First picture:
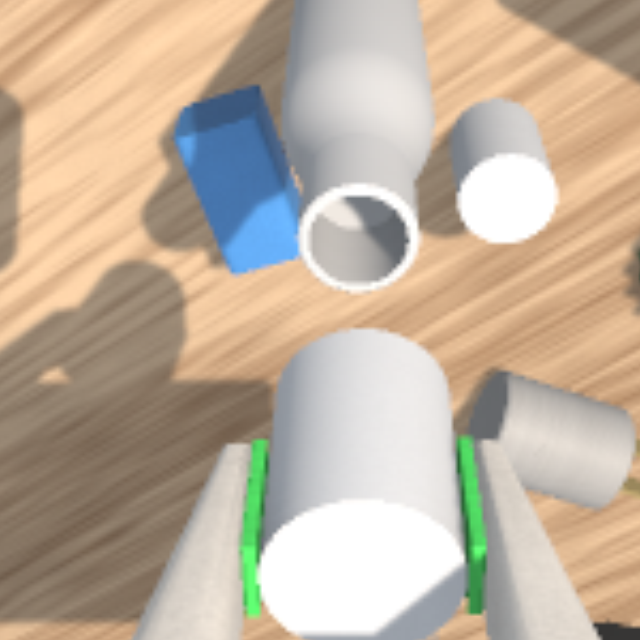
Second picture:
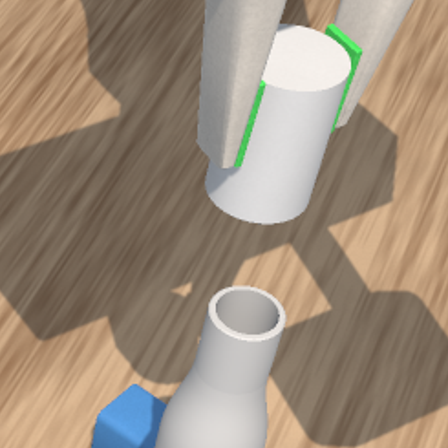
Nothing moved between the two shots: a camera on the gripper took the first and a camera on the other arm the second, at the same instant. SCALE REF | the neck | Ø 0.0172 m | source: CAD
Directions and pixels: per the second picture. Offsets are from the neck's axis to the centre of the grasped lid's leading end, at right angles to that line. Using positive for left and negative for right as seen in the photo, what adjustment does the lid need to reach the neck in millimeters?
-4.9 mm
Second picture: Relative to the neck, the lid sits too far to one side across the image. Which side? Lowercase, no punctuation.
left
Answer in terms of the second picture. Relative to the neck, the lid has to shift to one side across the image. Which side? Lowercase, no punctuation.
right
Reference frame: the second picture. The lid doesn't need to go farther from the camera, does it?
No, it doesn't.
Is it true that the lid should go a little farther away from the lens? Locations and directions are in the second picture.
No
